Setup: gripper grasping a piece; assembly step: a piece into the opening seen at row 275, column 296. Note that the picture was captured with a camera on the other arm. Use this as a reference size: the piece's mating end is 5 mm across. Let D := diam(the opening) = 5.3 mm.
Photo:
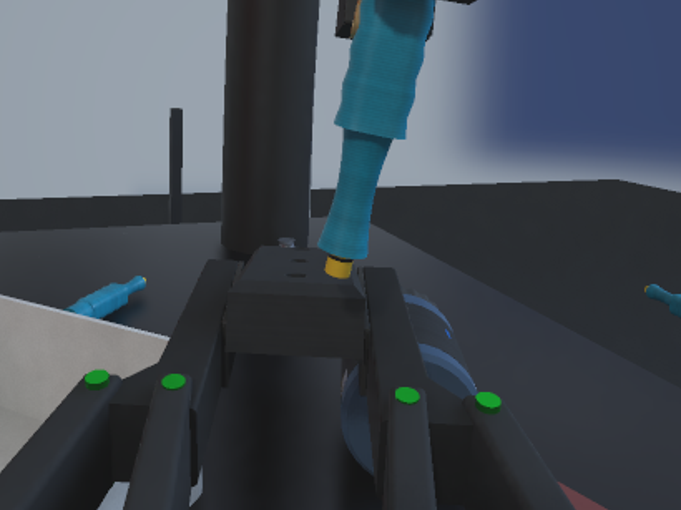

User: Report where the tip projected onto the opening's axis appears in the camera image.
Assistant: (297, 247)
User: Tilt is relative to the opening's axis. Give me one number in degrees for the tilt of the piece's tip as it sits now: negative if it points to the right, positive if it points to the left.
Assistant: +10°
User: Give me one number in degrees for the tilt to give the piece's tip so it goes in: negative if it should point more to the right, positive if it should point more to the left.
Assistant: -10°
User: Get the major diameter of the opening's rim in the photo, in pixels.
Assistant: 21
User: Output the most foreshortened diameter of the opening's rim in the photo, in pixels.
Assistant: 4
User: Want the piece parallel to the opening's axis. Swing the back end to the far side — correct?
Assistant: Yes
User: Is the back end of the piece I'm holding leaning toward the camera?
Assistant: Yes.
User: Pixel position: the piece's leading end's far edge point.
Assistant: (337, 269)
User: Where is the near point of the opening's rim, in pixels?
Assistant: (295, 277)
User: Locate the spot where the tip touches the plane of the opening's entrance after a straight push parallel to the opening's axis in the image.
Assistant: (335, 309)
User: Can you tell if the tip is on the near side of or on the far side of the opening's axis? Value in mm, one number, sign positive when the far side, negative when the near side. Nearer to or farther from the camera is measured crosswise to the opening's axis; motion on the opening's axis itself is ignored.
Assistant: -33.4
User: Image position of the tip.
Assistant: (337, 273)
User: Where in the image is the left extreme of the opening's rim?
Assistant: (285, 274)
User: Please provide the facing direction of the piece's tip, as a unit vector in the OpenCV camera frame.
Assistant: [-0.20, 0.97, 0.12]
